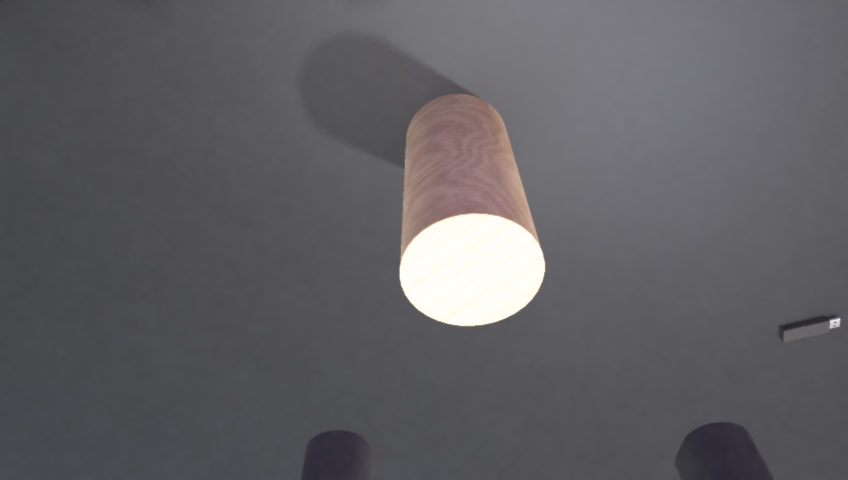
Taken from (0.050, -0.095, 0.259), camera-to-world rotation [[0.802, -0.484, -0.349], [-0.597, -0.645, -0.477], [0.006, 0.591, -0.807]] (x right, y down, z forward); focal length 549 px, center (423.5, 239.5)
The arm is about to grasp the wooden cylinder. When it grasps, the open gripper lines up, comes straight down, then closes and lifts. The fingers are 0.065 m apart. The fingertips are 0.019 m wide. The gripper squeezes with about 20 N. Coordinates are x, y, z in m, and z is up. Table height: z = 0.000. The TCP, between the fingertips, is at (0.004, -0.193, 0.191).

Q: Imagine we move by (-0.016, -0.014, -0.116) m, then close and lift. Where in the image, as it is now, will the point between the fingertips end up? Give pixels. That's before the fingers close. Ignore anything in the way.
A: (464, 222)

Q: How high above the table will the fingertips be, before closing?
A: 0.074 m

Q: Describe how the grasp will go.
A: It's held firmly, and lifts cleanly.

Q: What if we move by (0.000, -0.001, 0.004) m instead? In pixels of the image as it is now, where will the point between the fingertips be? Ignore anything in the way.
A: (530, 469)
